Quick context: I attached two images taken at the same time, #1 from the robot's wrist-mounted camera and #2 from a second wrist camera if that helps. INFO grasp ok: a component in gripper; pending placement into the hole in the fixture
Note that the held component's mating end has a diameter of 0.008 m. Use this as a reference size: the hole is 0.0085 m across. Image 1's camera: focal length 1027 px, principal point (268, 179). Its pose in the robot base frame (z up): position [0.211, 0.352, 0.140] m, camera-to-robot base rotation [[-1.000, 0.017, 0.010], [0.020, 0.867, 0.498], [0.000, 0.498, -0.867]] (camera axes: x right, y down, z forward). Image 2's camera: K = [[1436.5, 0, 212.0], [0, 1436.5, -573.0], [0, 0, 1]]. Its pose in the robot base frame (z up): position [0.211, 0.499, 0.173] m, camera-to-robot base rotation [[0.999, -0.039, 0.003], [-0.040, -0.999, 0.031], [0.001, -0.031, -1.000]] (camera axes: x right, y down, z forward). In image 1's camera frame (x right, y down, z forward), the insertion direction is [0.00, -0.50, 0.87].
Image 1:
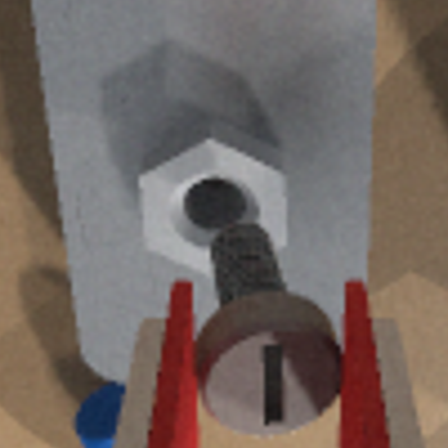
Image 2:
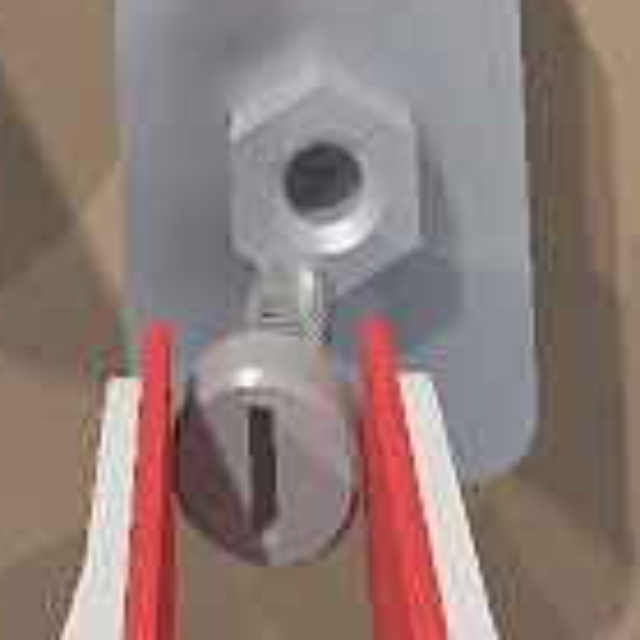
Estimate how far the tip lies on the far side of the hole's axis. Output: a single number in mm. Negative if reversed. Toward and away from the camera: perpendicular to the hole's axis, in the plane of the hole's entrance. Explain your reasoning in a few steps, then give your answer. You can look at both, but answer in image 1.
Image 1: tip at (241, 247), hole at (214, 211)
Image 2: tip at (293, 287), hole at (325, 193)
Let g be the gap along the axis, d the offset away from image 1's camera, and s the offset to the right in image 1
s ≈ 3.8 mm
In image 1 it looks 4.1 mm out along the axis: 0.53 g + 0.85 d - 0.02 s = 4.1
In image 2 it looks 7.3 mm out along the axis: 0.45 g - 0.87 d - 0.19 s = 7.3
Solving: g = 12.4 mm, d = -2.8 mm
Answer: -2.8
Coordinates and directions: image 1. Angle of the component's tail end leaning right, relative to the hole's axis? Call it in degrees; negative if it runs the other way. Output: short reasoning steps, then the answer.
Tip at (241, 247)
20 mm back along its center line: (265, 351)
If it were straight, that would be at (237, 353)
The difference has a component of 28.3 px right
At about 9.5 px/mm, that's 28.3 / 9.5 = 3.0 mm
Its tail end leans asin(3.0 / 20) = 9° that way, so its tip points left
Answer: 9
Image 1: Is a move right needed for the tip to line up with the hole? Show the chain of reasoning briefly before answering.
Tip at (241, 247), hole at (214, 211)
Gap along the axis ≈ 12.4 mm
Pushed straight in, it lands at (243, 195)
Its miss has a component of 28.6 px right
Scale that way ≈ 7.51 px/mm
Offset = 28.6 / 7.51 = 3.8 mm
Answer: No
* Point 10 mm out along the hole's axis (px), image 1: (210, 253)
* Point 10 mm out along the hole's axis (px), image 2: (333, 245)
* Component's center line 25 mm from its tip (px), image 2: (263, 472)
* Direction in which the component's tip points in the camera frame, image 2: [0.15, 0.02, 0.99]
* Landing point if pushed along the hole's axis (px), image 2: (286, 219)
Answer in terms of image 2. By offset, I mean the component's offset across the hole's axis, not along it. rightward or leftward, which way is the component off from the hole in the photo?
leftward
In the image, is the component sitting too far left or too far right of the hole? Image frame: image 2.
Left
